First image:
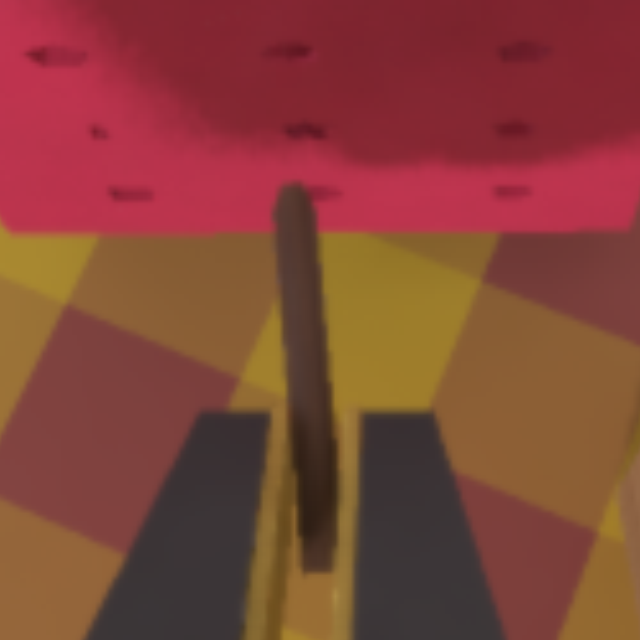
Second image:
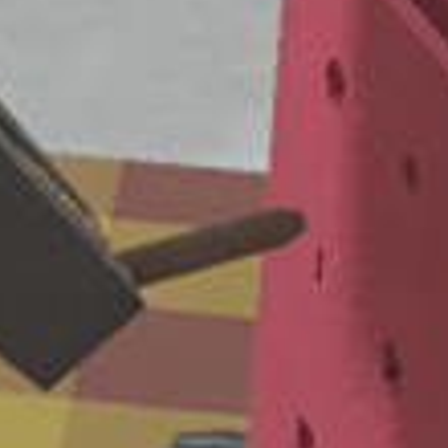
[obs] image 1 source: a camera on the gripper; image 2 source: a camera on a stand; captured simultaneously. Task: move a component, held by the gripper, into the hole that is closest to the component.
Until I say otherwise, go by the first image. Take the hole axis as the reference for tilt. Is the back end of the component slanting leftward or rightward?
It slants rightward.

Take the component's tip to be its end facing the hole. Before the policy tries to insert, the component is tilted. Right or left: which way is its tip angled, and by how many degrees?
Left, 6.1 degrees

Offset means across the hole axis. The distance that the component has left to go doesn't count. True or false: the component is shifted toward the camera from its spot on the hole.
False

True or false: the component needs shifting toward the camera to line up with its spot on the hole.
True

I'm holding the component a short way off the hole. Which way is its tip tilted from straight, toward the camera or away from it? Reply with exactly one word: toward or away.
toward
